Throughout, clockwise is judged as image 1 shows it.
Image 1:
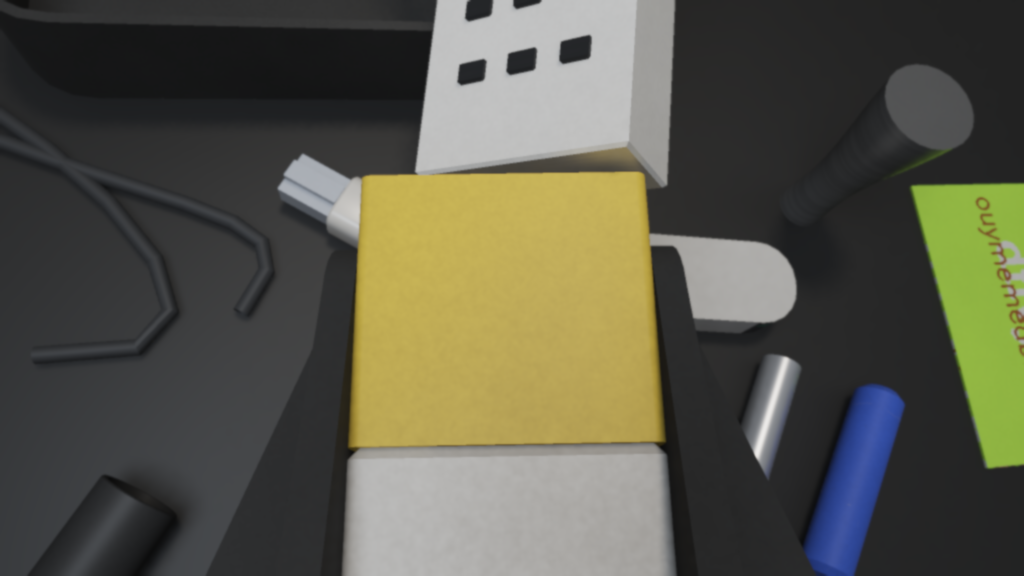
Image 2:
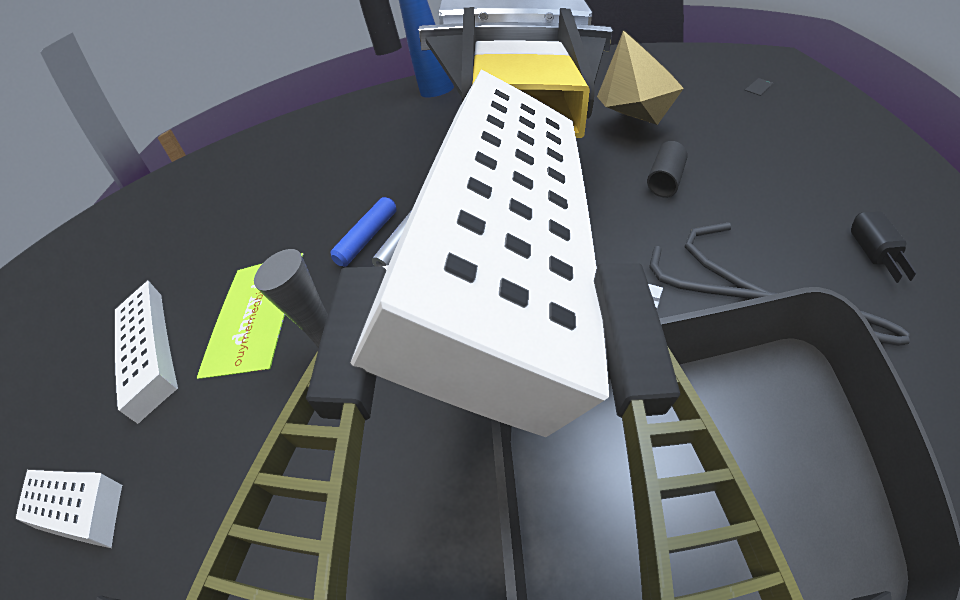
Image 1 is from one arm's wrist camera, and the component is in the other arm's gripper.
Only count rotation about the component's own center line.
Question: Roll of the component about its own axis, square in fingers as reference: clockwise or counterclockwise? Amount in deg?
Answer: counterclockwise, 30°
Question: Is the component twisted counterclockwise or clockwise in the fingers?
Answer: counterclockwise
